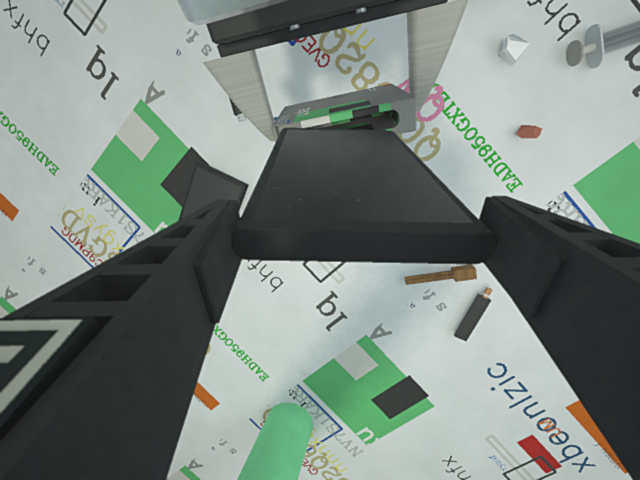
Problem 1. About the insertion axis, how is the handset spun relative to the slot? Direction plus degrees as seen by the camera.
CW 13°
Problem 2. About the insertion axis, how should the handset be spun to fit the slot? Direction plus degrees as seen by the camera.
CCW 13°
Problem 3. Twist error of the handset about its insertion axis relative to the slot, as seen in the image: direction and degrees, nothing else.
clockwise 13°
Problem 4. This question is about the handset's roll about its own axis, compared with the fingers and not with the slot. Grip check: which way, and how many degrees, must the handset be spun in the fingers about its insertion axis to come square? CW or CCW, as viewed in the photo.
CCW 2°
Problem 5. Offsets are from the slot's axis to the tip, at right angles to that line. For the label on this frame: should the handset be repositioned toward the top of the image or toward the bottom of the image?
Top
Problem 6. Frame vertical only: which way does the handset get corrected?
Toward the top
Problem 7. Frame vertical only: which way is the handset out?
Toward the bottom
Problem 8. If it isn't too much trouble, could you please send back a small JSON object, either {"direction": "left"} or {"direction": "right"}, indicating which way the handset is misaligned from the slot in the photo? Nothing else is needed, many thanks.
{"direction": "left"}
